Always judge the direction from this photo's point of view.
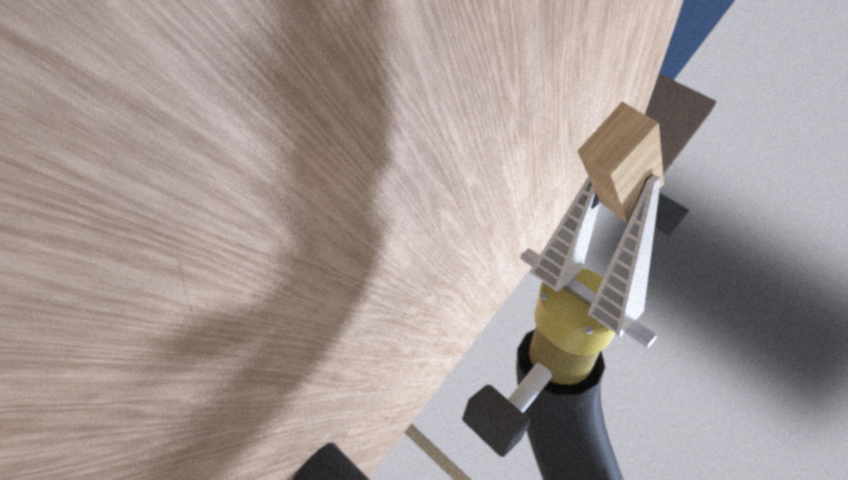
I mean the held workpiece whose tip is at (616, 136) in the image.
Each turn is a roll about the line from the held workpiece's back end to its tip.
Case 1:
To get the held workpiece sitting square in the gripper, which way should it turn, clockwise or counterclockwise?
counterclockwise
